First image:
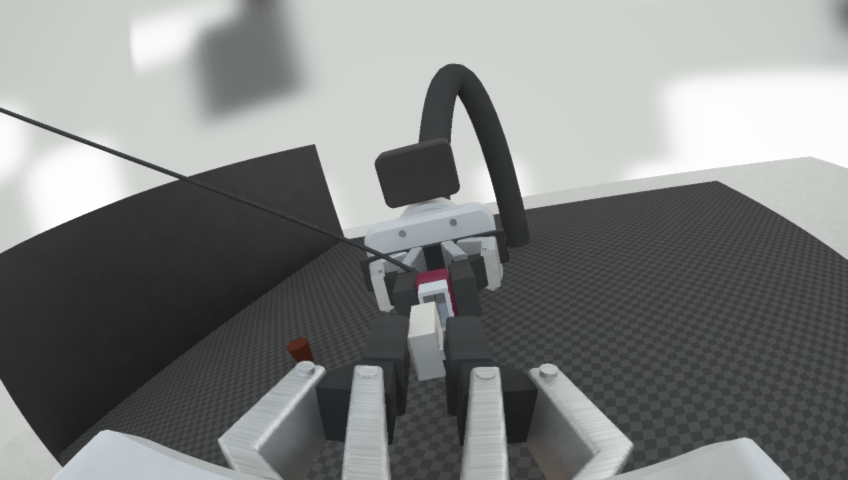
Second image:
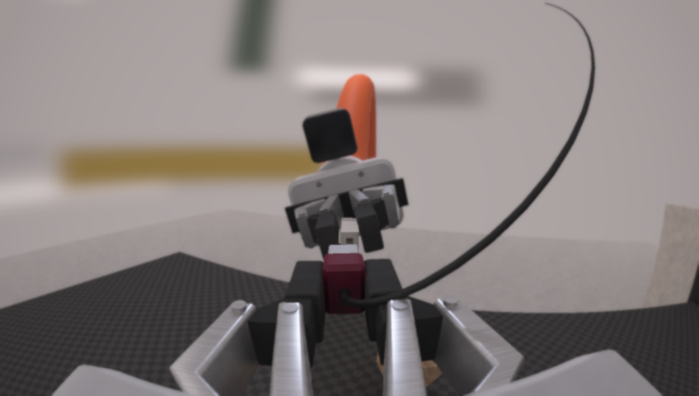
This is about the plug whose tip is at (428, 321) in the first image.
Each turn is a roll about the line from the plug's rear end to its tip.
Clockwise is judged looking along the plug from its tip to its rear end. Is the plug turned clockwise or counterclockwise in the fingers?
Clockwise

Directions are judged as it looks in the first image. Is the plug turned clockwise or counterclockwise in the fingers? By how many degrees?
14° counterclockwise

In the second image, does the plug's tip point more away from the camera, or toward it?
Toward

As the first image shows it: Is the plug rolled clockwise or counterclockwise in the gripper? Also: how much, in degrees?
14° counterclockwise

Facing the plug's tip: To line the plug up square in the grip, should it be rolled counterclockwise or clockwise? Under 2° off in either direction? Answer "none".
Counterclockwise
